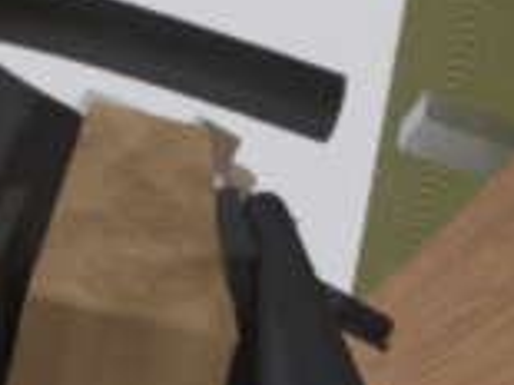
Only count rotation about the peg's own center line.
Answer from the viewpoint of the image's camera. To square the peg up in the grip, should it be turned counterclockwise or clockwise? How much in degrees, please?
14 degrees counterclockwise

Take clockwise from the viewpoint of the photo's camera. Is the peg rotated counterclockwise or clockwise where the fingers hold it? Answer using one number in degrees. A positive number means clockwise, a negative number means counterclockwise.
14

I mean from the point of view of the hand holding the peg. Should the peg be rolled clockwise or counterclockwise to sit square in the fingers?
Counterclockwise

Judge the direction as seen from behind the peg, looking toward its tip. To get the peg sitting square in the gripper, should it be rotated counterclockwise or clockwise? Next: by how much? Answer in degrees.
14 degrees counterclockwise
